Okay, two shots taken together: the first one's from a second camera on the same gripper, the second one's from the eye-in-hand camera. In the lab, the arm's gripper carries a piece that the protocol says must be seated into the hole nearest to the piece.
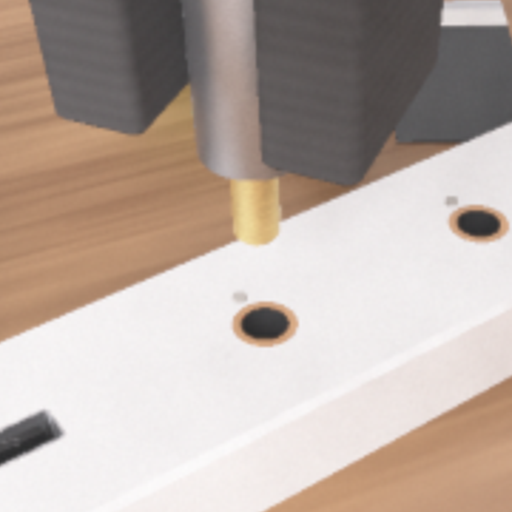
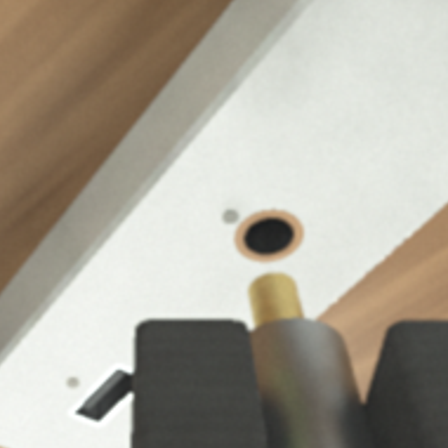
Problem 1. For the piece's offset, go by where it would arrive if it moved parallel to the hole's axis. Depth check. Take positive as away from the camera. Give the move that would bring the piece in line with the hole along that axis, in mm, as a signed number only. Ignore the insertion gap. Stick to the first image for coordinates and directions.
-3
